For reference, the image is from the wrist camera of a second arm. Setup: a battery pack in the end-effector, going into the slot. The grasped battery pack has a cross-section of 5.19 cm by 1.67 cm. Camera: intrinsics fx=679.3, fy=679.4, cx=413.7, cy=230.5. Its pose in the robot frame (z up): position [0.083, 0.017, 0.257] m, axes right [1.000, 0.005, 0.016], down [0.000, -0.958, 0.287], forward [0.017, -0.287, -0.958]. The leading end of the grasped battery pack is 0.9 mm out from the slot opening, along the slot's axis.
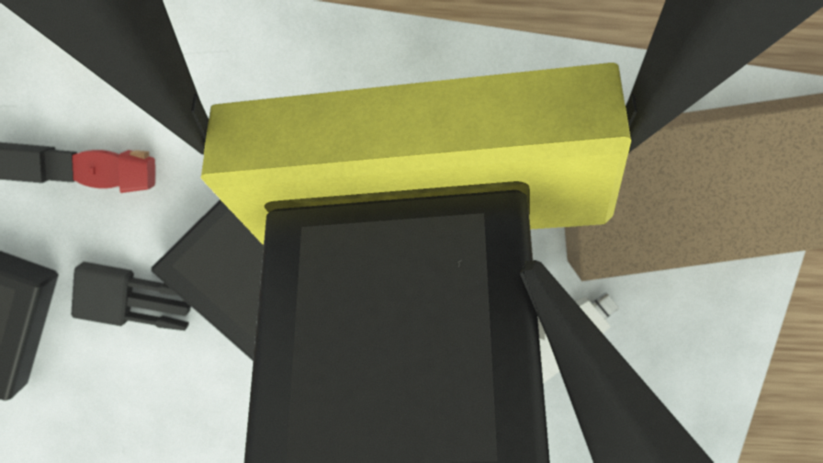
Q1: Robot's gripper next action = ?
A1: It's lined up and straight, so guide it straight in.

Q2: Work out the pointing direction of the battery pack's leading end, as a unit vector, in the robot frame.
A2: [0.00, 0.76, -0.65]

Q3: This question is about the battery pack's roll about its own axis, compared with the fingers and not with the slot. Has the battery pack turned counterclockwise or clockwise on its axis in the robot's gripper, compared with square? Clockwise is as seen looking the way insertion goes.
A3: Clockwise

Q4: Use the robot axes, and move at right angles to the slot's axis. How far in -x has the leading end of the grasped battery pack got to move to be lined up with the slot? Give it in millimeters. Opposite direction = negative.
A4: 0.0
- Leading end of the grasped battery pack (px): (399, 215)
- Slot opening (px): (398, 210)
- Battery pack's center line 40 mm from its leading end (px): (398, 416)
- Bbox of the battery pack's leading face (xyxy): [270, 189, 522, 237]
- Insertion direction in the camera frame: [-0.01, -0.91, 0.41]
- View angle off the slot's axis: 64.2°
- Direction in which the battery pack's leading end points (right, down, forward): [-0.01, -0.91, 0.41]
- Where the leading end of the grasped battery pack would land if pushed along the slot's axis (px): (399, 211)
